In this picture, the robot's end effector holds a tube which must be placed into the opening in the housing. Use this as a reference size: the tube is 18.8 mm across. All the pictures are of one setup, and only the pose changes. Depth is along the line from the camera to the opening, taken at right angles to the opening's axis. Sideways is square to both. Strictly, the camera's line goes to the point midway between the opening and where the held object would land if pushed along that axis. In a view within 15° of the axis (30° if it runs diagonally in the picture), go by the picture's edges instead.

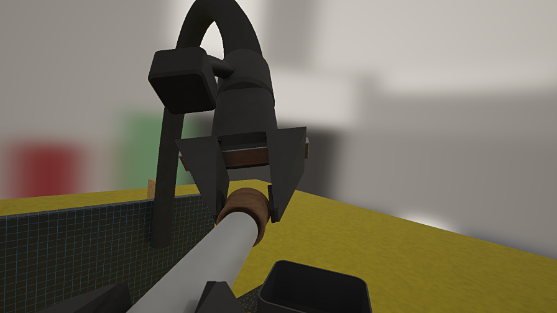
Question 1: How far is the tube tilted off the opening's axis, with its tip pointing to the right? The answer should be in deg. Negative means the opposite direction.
+7
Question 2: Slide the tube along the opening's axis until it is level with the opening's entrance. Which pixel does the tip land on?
x=240, y=227
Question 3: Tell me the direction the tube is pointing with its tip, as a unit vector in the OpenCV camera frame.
[0.13, -0.08, 0.99]

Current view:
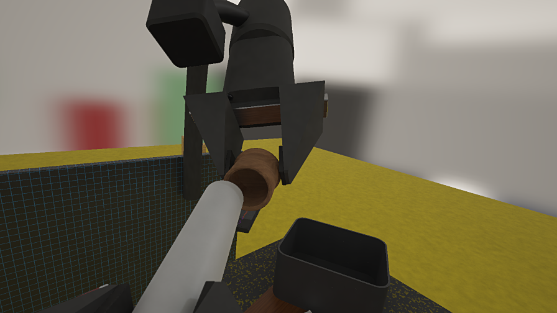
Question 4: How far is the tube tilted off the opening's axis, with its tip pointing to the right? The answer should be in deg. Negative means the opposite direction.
-8
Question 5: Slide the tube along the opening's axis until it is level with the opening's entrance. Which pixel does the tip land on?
x=226, y=193
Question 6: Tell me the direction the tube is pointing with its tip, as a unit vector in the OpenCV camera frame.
[0.02, -0.37, 0.93]

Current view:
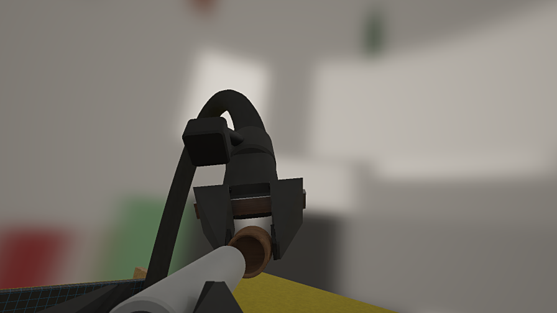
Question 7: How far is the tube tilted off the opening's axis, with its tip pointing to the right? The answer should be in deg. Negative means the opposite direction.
0
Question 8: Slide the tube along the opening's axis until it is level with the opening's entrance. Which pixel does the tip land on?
x=234, y=256
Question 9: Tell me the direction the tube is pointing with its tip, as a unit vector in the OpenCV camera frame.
[0.03, 0.22, 0.98]

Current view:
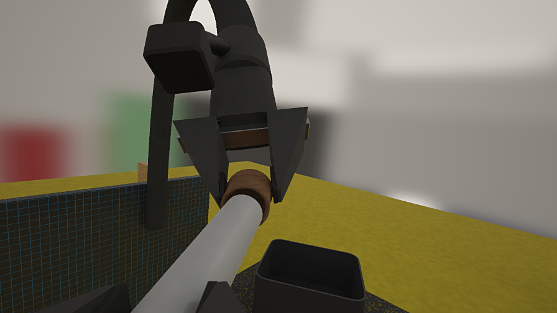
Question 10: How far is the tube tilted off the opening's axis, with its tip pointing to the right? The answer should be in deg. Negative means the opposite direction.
+9
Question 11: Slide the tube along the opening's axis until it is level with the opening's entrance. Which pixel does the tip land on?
x=244, y=207
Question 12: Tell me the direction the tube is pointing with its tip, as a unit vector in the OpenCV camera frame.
[0.16, -0.24, 0.96]

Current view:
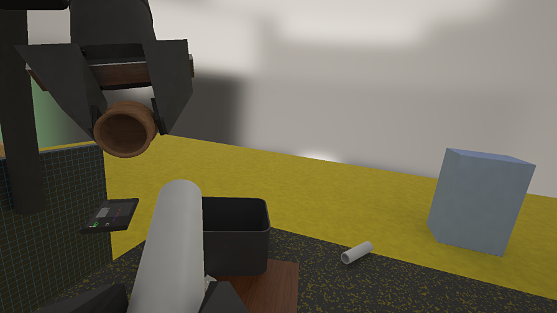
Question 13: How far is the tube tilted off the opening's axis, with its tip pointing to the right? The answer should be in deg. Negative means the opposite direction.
+2
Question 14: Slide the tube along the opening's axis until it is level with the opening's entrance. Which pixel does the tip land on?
x=180, y=171
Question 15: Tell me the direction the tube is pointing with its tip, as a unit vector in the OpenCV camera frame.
[-0.30, -0.39, 0.87]

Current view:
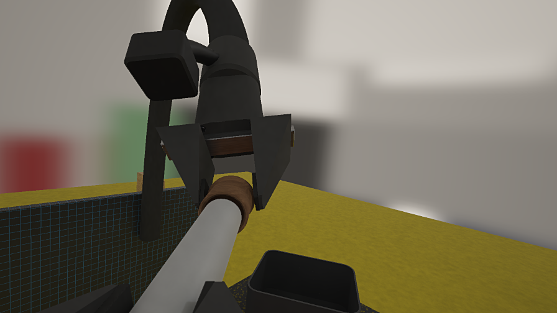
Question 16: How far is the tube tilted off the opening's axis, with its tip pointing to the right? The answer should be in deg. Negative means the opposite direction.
0
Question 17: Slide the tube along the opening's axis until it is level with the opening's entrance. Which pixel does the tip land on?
x=223, y=215
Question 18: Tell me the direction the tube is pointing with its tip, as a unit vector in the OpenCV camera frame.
[-0.01, -0.20, 0.98]

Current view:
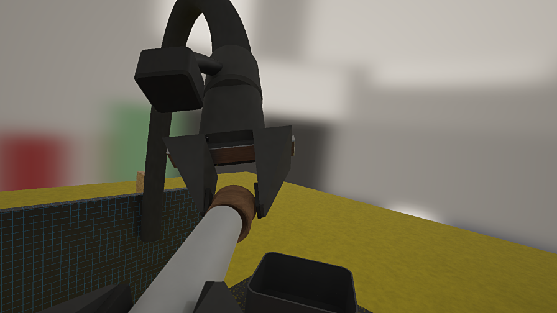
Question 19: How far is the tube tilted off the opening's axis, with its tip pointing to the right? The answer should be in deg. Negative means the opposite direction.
+2
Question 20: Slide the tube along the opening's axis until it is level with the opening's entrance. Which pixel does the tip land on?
x=226, y=216
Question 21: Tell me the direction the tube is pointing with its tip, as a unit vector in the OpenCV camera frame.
[0.00, -0.14, 0.99]
